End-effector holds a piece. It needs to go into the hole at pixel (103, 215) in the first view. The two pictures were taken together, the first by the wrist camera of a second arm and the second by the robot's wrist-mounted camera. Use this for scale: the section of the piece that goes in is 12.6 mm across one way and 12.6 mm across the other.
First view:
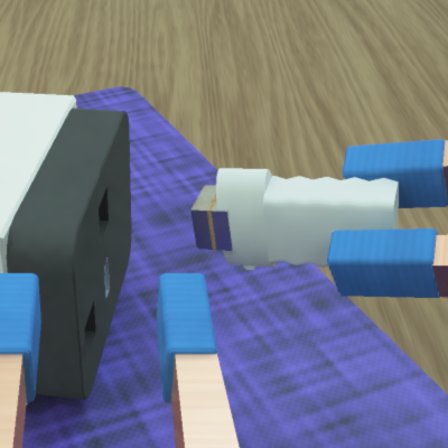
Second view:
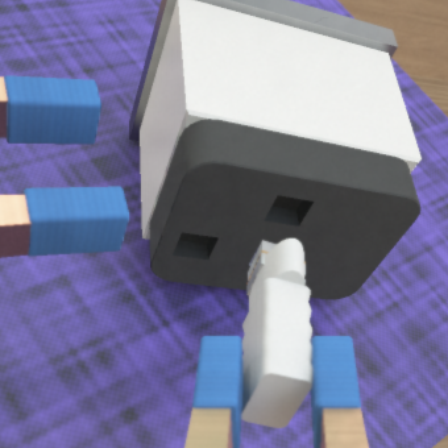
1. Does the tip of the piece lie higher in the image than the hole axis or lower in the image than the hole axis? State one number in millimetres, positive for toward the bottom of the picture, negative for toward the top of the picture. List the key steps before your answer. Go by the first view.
Leading end at (200, 216), hole at (103, 215)
Gap along the axis ≈ 29.9 mm
Pushed straight in, it lands at (93, 208)
Its miss has a component of 5.9 px toward the top of the picture
Scale that way ≈ 3.43 px/mm
Offset = 5.9 / 3.43 = 1.7 mm
Answer: -1.7

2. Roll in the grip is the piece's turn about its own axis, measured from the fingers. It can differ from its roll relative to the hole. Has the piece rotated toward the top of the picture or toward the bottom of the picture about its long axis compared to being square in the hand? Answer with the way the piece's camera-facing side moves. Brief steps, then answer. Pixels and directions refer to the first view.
Across its leading end, its midline runs from (197, 198) to (202, 234)
Square in the fingers, that would run from (195, 203) to (204, 229)
So it's rolled about 20° toward the top of the picture
Answer: up

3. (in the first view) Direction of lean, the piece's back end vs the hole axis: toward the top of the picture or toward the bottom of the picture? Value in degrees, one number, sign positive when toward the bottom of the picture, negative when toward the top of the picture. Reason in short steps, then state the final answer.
Leading end at (200, 216)
50 mm back along its center line: (394, 225)
If it were straight, that would be at (391, 231)
The difference has a component of 5.7 px toward the top of the picture
At about 3.95 px/mm, that's 5.7 / 3.95 = 1.4 mm
Its back end leans asin(1.4 / 50) = 2° that way, so its leading end points toward the bottom of the picture
Answer: -2

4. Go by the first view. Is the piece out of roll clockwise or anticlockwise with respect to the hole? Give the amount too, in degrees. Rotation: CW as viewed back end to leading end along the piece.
1 deg anticlockwise

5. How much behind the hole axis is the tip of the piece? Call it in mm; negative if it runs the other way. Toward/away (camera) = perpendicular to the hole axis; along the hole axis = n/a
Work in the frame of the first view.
-16.4

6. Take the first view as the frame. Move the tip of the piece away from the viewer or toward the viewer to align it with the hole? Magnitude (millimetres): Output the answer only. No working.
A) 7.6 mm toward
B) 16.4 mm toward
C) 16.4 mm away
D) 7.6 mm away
C

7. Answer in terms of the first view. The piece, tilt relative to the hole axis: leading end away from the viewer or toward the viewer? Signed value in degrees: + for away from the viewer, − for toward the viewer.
14

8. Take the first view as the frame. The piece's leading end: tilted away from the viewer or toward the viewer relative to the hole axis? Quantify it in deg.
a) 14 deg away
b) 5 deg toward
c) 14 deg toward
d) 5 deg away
a
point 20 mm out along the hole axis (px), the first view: (169, 220)
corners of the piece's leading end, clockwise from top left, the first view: (203, 186), (208, 222), (196, 247), (190, 210)
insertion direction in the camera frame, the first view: [-0.98, -0.09, 0.19]
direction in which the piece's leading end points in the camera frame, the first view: [-0.90, -0.06, 0.43]
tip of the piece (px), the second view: (275, 261)
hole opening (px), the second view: (288, 211)
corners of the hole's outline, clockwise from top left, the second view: (277, 195), (314, 201), (299, 226), (263, 220)
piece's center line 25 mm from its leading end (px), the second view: (275, 324)
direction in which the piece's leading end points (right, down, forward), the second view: [0.00, -0.72, 0.70]
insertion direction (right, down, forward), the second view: [-0.12, -0.85, 0.52]
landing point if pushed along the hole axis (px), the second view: (264, 183)
